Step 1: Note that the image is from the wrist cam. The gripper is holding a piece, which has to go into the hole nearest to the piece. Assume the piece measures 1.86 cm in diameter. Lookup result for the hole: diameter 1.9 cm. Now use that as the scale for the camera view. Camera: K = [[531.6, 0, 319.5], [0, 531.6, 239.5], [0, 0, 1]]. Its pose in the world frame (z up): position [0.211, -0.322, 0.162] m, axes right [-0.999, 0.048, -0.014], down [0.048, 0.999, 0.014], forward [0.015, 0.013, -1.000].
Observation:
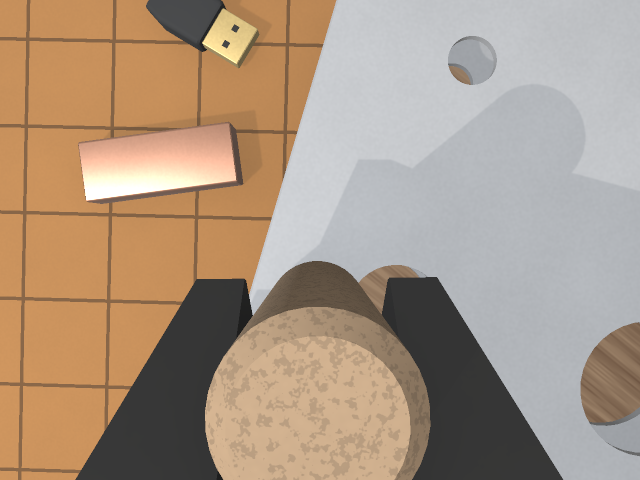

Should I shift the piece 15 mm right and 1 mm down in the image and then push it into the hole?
Yes. It's already straight, so go ahead.
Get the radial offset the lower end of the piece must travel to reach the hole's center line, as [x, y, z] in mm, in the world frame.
[-15.3, 1.9, 0.0]
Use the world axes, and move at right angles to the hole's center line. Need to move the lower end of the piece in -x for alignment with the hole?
yes
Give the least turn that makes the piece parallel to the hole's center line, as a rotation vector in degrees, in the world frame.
[1, 1, 0]
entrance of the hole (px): (395, 313)
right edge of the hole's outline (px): (444, 313)
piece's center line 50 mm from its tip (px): (317, 385)
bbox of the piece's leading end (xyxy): [280, 270, 354, 345]
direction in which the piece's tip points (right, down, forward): [-0.01, -0.03, 1.00]
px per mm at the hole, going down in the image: 5.1
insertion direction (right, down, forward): [0.01, -0.01, 1.00]
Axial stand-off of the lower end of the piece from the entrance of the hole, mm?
Unclear from nearly end-on: probably 0 to 7 mm. A side view would help.
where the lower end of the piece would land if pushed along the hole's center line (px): (317, 307)
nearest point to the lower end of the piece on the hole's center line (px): (396, 314)
